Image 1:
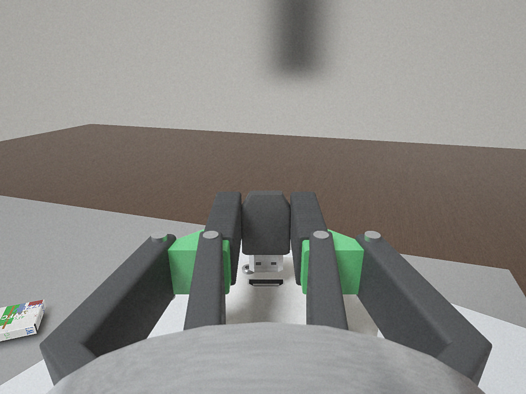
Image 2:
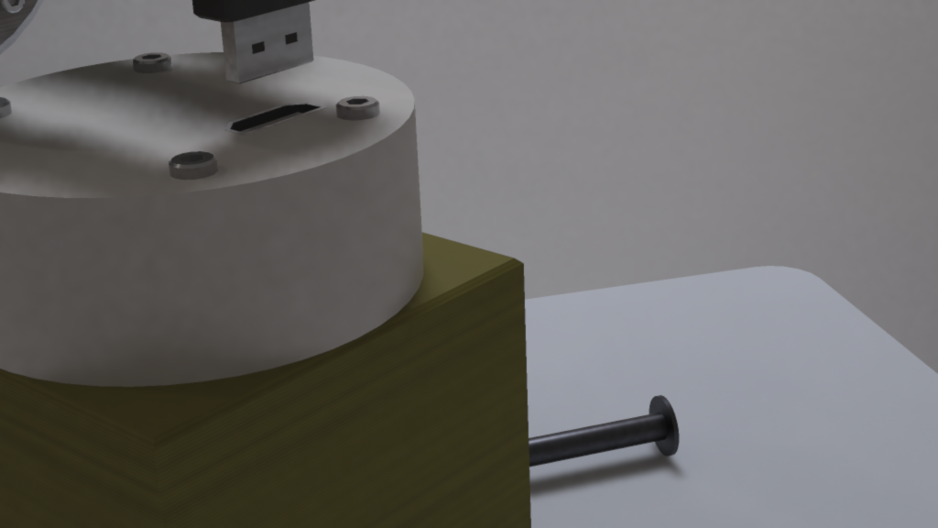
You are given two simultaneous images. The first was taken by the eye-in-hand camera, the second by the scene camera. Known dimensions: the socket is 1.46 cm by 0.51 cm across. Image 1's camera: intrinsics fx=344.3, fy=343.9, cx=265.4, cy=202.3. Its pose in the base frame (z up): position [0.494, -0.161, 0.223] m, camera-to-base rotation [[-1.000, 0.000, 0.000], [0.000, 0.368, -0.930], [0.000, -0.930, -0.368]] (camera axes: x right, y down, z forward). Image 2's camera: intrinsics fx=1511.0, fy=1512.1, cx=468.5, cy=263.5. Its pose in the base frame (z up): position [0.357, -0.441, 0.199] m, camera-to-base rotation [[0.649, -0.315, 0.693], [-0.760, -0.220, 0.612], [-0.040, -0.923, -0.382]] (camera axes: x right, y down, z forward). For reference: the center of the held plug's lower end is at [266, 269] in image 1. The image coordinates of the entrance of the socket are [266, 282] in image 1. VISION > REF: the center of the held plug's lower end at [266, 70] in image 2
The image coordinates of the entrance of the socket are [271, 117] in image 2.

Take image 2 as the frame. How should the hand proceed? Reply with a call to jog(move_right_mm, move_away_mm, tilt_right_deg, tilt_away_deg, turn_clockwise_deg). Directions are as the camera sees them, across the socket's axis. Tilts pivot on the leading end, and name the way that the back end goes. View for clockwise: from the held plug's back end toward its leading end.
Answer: jog(0.1, -0.1, 0, 0, 0)
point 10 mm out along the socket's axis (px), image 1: [266, 262]
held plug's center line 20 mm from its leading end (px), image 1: [265, 226]
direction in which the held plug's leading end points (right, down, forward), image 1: [0.01, 0.93, 0.37]
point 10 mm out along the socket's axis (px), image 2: [265, 48]
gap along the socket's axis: 6.7 mm
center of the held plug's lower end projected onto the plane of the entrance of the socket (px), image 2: [270, 116]
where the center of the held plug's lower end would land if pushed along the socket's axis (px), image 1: [266, 283]
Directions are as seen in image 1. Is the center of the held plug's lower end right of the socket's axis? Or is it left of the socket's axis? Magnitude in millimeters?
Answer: 0.0 mm
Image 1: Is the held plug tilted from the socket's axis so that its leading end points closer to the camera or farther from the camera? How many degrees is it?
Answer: 0 degrees
